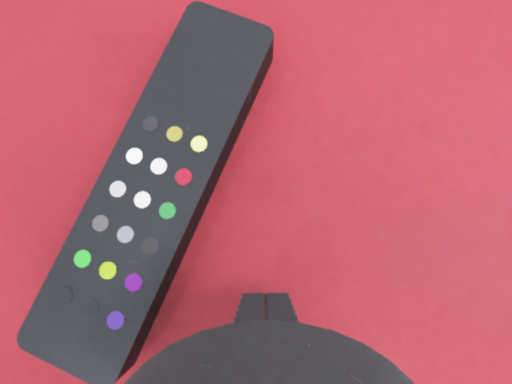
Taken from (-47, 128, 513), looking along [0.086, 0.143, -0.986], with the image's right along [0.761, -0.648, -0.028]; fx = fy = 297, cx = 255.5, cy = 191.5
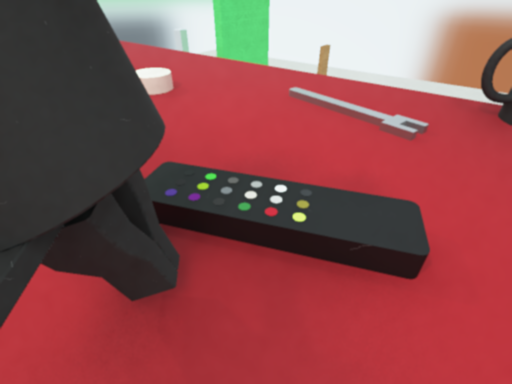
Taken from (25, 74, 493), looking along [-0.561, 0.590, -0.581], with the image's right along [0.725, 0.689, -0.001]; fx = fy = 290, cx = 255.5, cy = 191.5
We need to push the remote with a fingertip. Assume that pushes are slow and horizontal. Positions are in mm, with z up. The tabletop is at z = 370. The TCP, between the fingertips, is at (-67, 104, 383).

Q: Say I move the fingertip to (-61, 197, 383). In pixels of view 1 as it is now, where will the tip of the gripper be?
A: (143, 145)

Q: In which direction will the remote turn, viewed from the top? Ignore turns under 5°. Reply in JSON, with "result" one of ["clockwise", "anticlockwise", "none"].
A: {"result": "none"}

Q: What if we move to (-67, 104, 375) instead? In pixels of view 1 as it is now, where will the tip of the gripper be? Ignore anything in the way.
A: (265, 312)
